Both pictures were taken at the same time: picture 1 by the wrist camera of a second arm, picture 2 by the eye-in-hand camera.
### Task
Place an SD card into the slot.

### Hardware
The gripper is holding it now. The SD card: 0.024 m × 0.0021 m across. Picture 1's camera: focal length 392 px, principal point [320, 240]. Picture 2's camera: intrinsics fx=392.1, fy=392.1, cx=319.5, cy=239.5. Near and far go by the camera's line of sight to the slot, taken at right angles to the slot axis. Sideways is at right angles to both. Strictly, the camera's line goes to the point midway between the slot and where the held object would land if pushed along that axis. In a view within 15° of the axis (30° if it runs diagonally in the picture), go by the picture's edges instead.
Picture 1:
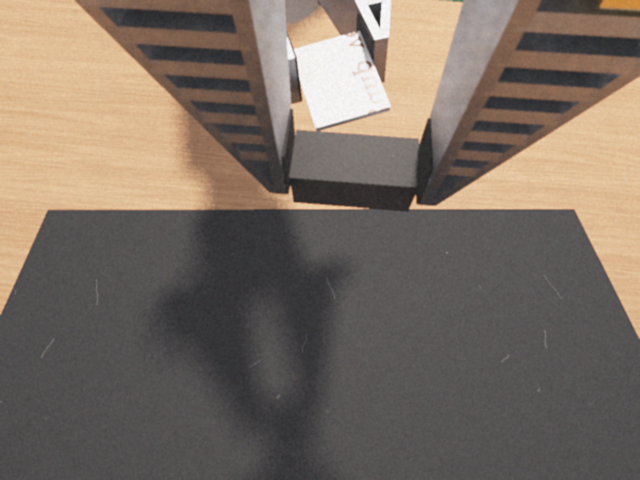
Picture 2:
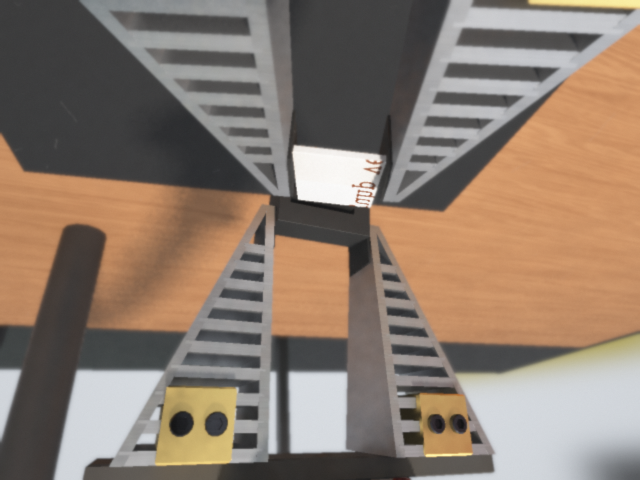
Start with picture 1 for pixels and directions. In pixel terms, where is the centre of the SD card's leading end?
[353, 119]
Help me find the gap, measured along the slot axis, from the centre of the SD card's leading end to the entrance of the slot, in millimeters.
9.9 mm
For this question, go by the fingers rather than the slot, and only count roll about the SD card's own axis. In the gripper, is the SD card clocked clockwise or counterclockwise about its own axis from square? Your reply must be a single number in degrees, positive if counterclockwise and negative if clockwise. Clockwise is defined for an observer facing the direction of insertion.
-4
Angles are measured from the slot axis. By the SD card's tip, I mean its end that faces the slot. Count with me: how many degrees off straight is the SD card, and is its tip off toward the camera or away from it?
2 degrees, away from the camera.
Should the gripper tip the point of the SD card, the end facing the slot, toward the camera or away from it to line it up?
Toward the camera
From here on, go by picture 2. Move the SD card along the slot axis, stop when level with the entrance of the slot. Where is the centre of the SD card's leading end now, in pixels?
[323, 210]
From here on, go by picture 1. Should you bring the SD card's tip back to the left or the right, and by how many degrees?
The left, 21°
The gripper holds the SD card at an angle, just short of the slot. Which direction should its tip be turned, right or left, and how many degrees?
Left, 21 degrees
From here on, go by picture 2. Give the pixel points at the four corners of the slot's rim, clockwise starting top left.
[291, 195], [354, 208], [354, 214], [290, 202]
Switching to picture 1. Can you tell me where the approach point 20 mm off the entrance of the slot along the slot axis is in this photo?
[354, 98]
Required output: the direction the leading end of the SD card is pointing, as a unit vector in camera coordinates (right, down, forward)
[0.27, 0.91, -0.32]
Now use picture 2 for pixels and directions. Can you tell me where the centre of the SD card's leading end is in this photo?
[334, 200]
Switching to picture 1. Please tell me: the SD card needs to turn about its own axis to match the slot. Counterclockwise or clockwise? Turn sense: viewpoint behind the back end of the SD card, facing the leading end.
Counterclockwise
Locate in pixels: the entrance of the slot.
[350, 150]
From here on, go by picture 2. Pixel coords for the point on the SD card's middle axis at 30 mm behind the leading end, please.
[339, 157]
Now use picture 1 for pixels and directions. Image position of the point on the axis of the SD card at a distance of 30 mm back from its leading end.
[326, 47]
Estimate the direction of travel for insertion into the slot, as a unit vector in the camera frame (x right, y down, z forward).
[-0.10, 0.93, -0.36]
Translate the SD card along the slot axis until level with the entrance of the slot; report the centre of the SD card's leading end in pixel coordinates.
[351, 146]
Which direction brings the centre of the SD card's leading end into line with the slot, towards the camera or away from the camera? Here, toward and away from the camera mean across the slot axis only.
Away
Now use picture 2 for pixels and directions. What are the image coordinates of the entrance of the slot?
[323, 205]
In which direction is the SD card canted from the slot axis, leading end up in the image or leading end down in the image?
Down
